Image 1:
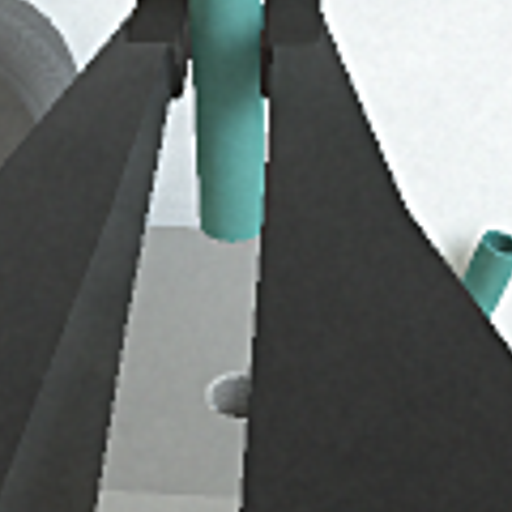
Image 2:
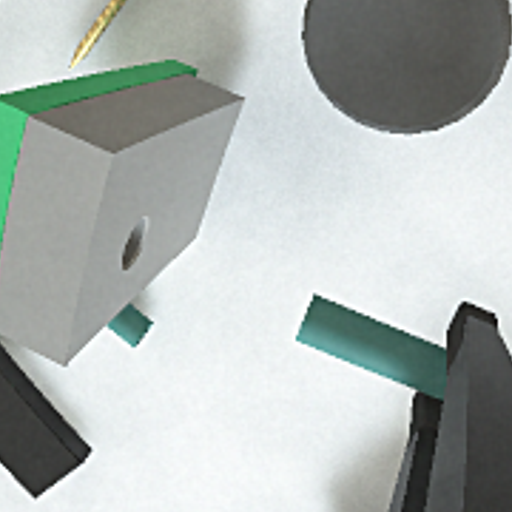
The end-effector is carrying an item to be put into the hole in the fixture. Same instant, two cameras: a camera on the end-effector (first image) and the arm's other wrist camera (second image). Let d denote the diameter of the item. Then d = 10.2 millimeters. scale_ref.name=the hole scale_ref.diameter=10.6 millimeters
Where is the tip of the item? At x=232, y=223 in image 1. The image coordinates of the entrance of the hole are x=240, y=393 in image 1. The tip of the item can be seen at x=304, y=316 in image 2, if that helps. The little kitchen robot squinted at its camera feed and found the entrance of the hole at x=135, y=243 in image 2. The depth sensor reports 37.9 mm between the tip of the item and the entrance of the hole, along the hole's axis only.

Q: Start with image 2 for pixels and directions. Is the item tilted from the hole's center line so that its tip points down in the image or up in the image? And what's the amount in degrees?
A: 0 deg
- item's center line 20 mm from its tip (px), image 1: x=229, y=112
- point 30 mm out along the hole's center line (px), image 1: x=235, y=262
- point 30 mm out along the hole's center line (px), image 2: x=268, y=302
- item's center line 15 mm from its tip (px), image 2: x=373, y=345
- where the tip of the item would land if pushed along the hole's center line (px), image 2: x=136, y=242
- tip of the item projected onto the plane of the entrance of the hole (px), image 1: x=239, y=393
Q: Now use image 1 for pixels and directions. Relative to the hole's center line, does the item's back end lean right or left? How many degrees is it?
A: 0 deg
